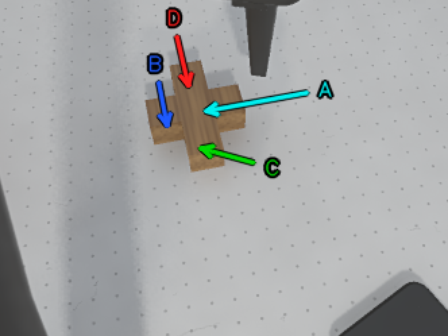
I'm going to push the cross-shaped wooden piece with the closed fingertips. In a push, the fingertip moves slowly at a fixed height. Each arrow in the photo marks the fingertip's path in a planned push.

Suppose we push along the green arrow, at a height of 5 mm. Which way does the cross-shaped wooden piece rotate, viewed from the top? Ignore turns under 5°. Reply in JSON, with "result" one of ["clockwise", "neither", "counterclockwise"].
{"result": "clockwise"}
